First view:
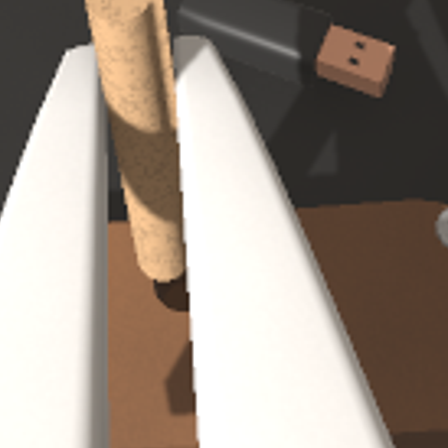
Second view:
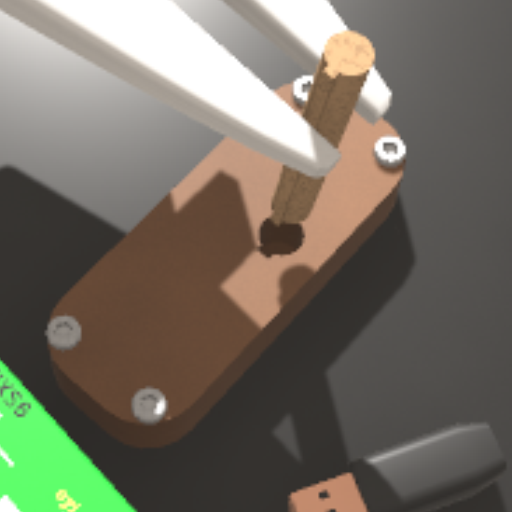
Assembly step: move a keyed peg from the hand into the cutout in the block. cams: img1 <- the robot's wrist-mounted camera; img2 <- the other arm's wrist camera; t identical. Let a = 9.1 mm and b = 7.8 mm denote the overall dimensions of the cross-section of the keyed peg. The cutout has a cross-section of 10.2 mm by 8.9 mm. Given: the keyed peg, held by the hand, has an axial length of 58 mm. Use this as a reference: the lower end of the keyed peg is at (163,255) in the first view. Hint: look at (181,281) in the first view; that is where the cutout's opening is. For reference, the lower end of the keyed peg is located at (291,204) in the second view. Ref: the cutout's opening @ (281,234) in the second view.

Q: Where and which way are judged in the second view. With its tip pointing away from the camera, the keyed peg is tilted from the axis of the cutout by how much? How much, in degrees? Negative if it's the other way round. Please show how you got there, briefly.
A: If it were straight, the keyed peg would be seen about 28° from end-on
It's seen about 25° from end-on
Its back end leans 28 - 25 = 3° closer to the camera, so its tip points farther from the camera
=> 3
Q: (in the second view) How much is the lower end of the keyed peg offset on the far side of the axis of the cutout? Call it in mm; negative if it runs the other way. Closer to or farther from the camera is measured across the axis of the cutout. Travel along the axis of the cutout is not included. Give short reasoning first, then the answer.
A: The second view: tip at (291,204), cutout at (281,234)
The first view: tip at (163,255), cutout at (181,281)
Let g be the gap along the axis, d the offset away from the second view's camera, and s the offset to the right in the second view
s ≈ 1.2 mm
In the second view it looks 5.8 mm out along the axis: 0.46 g + 0.89 d = 5.8
In the first view it looks 4.0 mm out along the axis: 0.37 g - 0.4 d + 0.84 s = 4.0
Solving: g = 9.7 mm, d = 1.5 mm
=> 1.5
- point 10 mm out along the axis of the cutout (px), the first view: (176,254)
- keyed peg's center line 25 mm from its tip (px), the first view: (146,157)
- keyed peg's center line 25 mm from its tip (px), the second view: (313,146)
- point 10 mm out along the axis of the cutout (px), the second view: (284,210)
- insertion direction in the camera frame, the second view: [-0.02, 0.51, 0.86]
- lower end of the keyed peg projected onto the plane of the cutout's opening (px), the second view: (288,228)
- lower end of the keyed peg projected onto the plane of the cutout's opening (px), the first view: (169,281)
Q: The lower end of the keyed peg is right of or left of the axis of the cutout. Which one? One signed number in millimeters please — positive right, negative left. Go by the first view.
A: -1.8
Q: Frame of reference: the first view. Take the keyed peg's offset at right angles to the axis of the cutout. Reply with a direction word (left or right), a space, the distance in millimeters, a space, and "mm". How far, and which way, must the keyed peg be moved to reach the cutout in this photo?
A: right 1.8 mm
